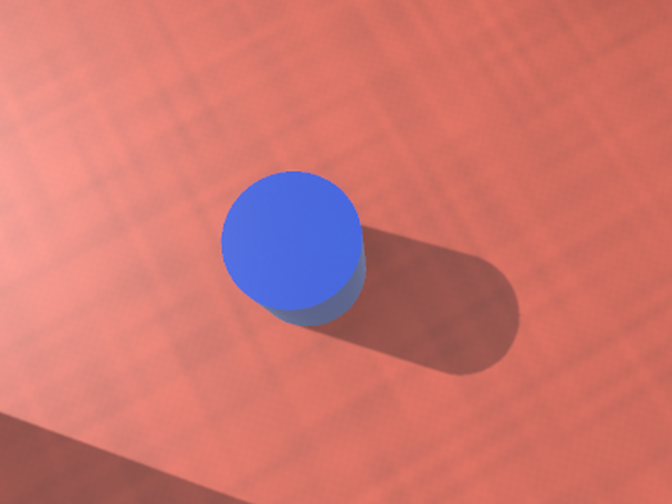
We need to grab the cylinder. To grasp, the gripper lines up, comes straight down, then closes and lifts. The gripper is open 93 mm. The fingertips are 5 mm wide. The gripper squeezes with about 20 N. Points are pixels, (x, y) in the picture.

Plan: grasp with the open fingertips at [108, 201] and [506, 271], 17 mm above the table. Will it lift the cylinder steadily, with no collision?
Yes.
